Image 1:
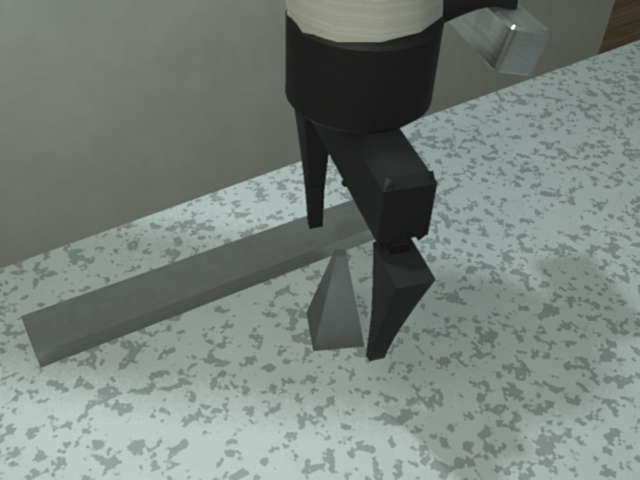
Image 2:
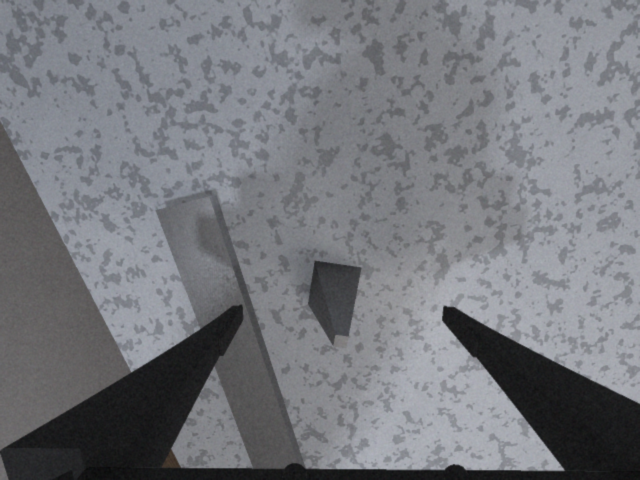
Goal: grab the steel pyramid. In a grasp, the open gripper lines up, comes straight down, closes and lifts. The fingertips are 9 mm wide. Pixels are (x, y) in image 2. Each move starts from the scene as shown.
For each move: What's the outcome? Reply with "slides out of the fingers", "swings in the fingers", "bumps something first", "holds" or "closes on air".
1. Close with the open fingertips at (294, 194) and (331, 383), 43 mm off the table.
slides out of the fingers
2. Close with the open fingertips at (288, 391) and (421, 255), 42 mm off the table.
slides out of the fingers
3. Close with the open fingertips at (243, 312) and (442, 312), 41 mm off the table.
holds
